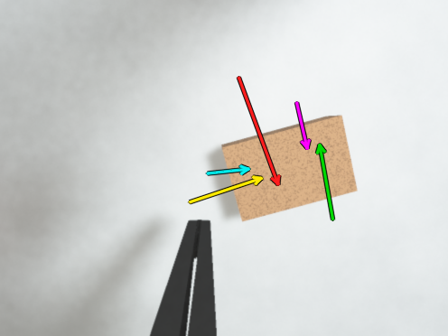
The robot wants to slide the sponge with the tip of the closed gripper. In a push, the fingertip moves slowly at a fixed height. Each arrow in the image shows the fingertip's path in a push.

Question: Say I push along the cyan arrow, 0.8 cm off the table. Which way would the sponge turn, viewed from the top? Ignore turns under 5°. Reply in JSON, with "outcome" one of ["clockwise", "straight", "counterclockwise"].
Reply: {"outcome": "straight"}
